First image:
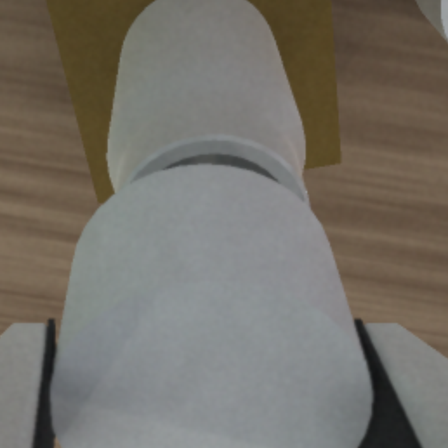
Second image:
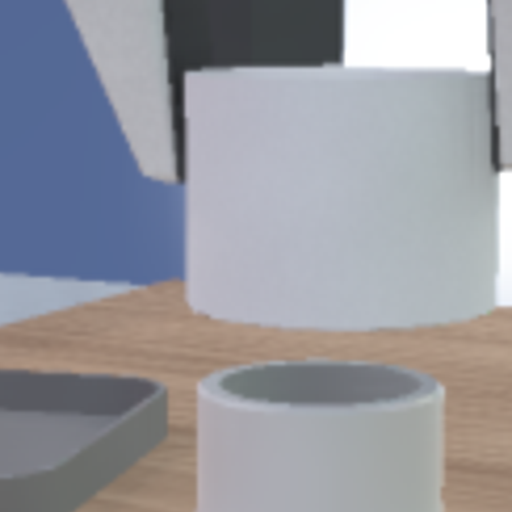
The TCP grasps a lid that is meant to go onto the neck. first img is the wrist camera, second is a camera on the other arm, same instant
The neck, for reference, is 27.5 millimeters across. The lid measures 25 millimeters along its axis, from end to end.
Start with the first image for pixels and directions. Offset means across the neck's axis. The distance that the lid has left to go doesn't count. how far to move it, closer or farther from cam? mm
closer, 2.9 mm
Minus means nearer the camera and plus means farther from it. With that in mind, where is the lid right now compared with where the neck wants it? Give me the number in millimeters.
+2.9 mm
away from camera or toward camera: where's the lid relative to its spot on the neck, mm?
away from camera, 2.9 mm
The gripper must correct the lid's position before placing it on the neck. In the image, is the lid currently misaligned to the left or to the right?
To the left
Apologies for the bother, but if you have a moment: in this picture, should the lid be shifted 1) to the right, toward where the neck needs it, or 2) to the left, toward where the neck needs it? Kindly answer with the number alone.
1
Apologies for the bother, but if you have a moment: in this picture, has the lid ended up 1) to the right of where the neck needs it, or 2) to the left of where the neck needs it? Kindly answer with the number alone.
2
